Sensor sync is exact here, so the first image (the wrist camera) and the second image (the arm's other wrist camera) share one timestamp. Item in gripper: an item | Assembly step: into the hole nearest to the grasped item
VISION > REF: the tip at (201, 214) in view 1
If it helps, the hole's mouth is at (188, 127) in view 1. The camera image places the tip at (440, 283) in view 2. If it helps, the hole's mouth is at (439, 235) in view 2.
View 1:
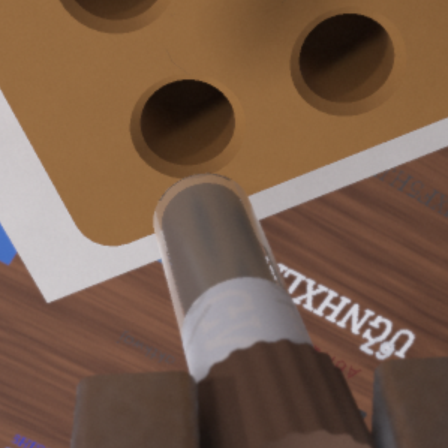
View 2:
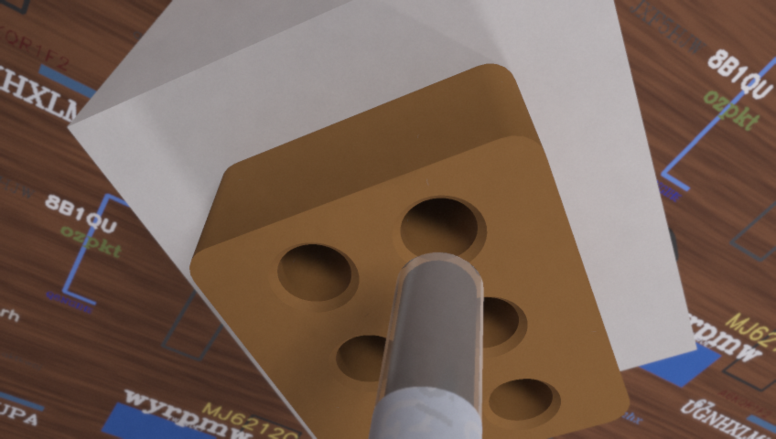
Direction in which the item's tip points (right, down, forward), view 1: [-0.20, -0.40, 0.90]
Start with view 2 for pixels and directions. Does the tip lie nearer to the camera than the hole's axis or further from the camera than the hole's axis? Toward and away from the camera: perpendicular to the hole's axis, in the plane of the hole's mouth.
Nearer
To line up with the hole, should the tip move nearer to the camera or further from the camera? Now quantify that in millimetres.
4.5 mm further
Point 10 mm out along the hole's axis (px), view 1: (189, 157)
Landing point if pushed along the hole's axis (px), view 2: (432, 215)
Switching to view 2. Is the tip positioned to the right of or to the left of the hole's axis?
Left
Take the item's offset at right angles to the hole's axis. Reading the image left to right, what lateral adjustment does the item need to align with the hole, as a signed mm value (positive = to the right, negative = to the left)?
+0.8 mm
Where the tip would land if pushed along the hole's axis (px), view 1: (197, 153)
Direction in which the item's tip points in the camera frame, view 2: [0.12, -0.57, 0.81]
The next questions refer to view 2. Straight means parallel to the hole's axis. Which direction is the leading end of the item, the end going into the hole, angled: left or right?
right
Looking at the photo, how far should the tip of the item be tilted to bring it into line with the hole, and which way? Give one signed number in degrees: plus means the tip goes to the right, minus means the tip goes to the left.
-8°
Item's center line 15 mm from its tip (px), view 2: (433, 353)
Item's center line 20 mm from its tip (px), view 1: (229, 295)
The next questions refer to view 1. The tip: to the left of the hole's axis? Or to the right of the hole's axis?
Right
